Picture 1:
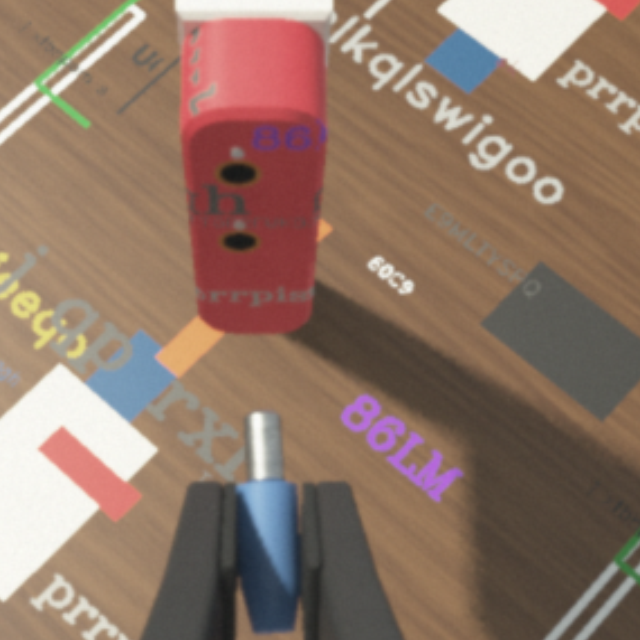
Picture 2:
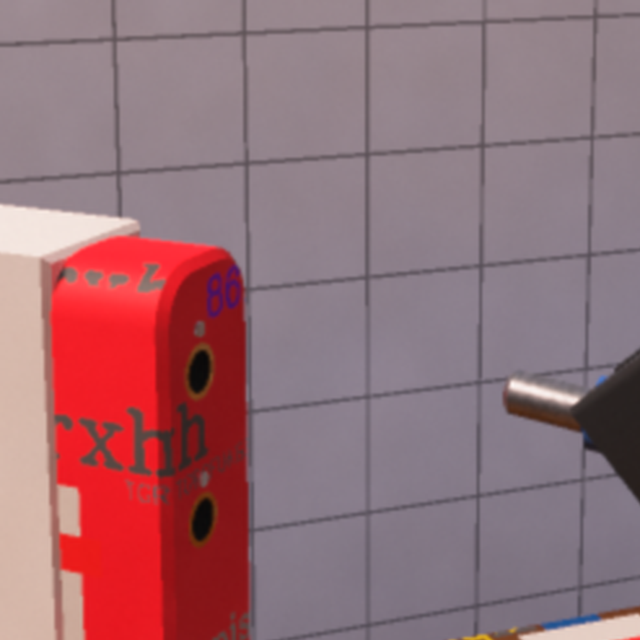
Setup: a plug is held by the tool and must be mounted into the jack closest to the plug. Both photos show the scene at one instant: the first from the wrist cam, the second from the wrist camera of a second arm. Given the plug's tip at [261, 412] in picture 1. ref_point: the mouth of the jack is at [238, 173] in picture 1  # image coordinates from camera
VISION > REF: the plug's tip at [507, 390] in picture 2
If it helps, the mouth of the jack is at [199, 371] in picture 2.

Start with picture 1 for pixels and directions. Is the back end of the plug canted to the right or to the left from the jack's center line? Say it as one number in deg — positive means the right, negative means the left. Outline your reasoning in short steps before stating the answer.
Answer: Leading end at [261, 412]
30 mm back along its center line: [273, 620]
If it were straight, that would be at [262, 616]
The difference has a component of 11.3 px to the right
At about 7.24 px/mm, that's 11.3 / 7.24 = 1.6 mm
Its back end leans asin(1.6 / 30) = 3° that way, so its leading end points to the left
Answer: +3
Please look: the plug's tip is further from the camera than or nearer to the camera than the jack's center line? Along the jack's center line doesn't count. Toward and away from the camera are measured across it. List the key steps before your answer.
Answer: Picture 1: leading end at [261, 412], jack at [238, 173]
Picture 2: leading end at [507, 390], jack at [199, 371]
Let g be the gap along the axis, d the offset away from picture 1's camera, and s the offset to the right in picture 1
s ≈ 3.6 mm
In picture 1 it looks 33.0 mm out along the axis: 0.83 g + 0.55 d - 0.01 s = 33.0
In picture 2 it looks -3.2 mm across the axis (down is positive): 0.94 d - 0.34 s = -3.2
Solving: g = 41.2 mm, d = -2.1 mm
Answer: nearer
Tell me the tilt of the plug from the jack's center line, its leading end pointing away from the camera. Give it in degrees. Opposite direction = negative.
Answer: -8
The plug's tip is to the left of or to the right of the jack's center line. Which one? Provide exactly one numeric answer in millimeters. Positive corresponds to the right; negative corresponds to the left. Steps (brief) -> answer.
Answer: Leading end at [261, 412], jack at [238, 173]
Gap along the axis ≈ 41.0 mm
Pushed straight in, it lands at [261, 165]
Its miss has a component of 23.4 px to the right
Scale that way ≈ 6.48 px/mm
Offset = 23.4 / 6.48 = 3.6 mm
Answer: +3.6
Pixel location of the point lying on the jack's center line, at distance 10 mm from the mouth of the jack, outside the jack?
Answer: [237, 230]
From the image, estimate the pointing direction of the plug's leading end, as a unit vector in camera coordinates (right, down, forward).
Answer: [-0.05, -0.99, 0.16]
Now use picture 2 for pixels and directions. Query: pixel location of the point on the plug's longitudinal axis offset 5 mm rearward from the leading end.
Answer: [546, 400]
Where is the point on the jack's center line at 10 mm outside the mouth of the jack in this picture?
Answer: [267, 381]
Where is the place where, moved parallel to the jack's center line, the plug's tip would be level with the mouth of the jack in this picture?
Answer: [213, 348]
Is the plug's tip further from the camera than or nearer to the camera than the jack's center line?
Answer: further
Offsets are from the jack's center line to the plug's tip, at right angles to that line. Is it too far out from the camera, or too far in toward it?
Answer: Too far out from the camera, 2.7 mm.
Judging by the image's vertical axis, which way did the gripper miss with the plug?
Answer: Up
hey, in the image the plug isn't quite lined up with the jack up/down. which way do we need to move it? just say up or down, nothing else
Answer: down
